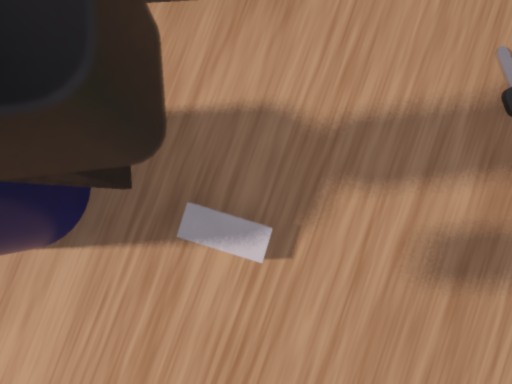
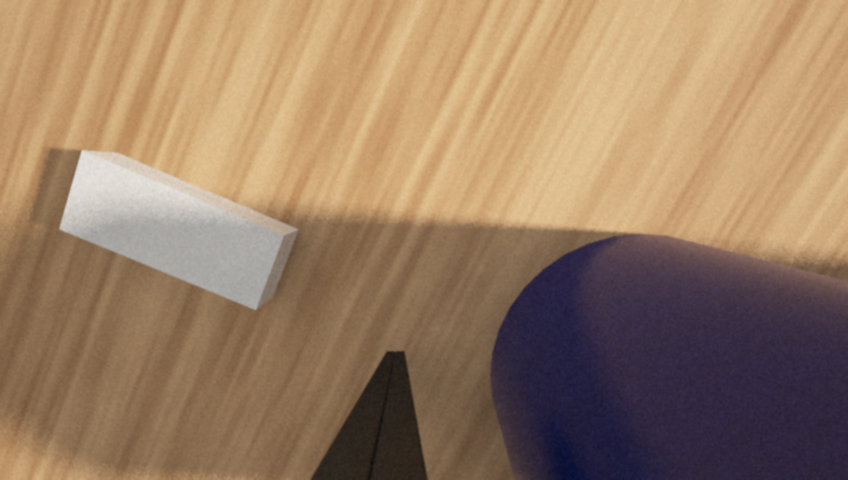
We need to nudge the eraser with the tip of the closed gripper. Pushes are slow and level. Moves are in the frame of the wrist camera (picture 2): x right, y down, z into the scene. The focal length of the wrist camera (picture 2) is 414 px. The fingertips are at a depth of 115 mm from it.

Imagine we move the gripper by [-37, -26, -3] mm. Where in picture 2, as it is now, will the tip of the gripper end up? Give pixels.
[258, 280]

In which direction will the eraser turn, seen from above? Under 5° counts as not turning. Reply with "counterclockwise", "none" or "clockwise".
none
